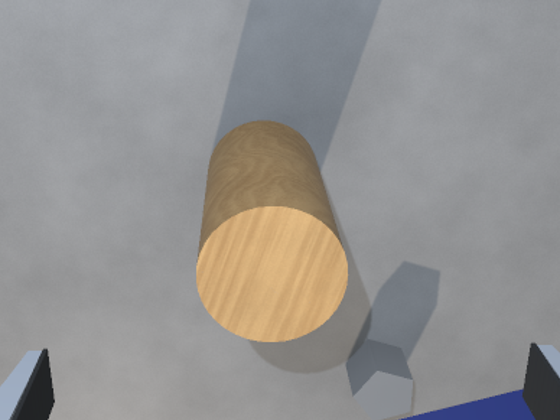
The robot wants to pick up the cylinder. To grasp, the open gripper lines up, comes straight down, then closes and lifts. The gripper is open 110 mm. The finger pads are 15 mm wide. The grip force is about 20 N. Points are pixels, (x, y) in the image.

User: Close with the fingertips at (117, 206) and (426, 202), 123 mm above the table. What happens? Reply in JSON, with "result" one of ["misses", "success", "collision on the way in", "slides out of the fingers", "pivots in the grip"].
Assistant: {"result": "misses"}
